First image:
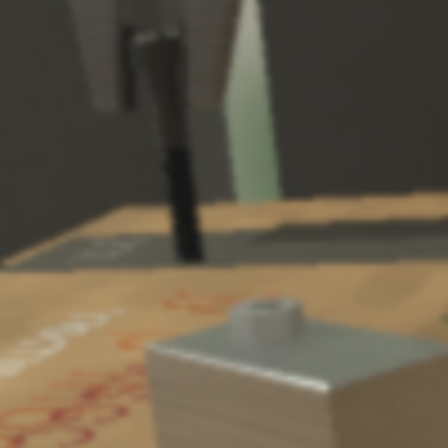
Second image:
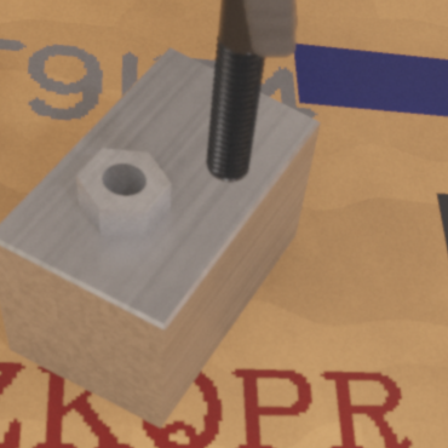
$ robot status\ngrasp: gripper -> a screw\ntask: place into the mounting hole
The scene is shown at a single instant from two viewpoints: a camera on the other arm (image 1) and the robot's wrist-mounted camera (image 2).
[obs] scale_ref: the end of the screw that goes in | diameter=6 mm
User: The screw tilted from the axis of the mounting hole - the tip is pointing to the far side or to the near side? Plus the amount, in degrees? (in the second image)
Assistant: 1° to the far side
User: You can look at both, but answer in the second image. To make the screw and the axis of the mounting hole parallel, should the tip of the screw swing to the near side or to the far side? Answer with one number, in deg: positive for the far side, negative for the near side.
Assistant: -1
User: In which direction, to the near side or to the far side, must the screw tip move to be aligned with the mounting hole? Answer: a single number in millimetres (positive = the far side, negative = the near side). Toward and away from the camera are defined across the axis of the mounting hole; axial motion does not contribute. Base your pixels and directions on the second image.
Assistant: +6.7
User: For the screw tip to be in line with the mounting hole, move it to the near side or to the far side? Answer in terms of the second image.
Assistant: Far side
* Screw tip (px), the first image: (190, 262)
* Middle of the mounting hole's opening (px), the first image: (265, 305)
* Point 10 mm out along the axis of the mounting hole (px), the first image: (258, 251)
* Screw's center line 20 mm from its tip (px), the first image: (175, 150)
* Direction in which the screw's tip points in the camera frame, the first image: [0.14, 0.99, 0.00]
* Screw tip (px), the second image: (227, 166)
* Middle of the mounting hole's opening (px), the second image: (124, 179)
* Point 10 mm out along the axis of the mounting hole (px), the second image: (123, 126)
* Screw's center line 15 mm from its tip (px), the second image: (238, 77)
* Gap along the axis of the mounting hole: 11.2 mm
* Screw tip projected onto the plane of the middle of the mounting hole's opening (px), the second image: (221, 223)
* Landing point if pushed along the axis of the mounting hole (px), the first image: (198, 325)
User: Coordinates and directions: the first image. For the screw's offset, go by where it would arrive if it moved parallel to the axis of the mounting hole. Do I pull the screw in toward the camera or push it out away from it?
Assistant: Push it out away from the camera, 10.0 mm.
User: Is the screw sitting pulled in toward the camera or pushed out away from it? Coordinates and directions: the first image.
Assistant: Pulled in toward the camera, 10.0 mm.
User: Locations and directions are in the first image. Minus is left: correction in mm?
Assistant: 12.3 mm
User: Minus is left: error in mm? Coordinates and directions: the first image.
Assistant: -12.3 mm
